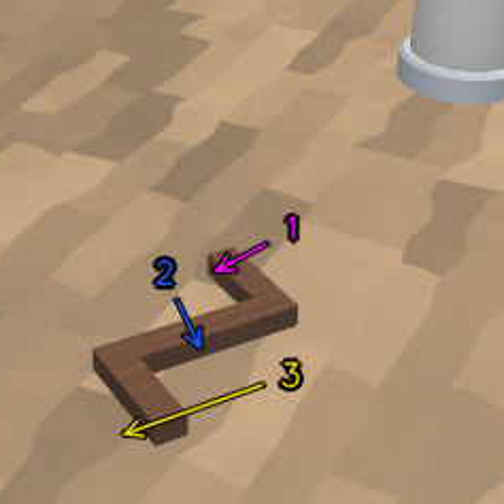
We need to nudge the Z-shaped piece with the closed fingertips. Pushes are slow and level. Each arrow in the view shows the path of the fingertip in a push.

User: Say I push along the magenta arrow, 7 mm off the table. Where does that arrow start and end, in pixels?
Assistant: From (266, 243) to (216, 270)

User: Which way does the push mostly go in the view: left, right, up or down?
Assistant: left

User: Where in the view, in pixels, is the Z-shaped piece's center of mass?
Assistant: (198, 336)

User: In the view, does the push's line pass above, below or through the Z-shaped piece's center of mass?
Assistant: Above it

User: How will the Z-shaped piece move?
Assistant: It slides, and turns counterclockwise by about 10° (seen from above).
